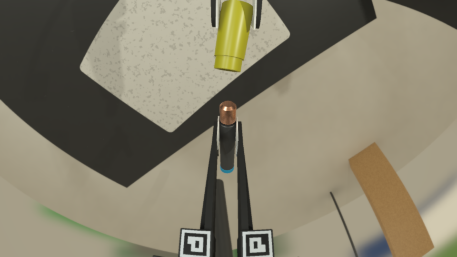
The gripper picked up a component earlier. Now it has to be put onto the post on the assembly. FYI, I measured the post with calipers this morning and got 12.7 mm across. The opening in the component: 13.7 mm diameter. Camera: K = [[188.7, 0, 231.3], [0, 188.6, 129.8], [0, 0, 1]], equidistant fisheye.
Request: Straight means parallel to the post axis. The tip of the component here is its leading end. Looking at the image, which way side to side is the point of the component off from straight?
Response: Left
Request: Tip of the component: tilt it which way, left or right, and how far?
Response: 7.8° to the right
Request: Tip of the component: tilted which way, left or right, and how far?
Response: 7.8° to the left
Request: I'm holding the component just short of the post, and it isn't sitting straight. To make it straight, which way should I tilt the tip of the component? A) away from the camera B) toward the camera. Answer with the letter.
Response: A
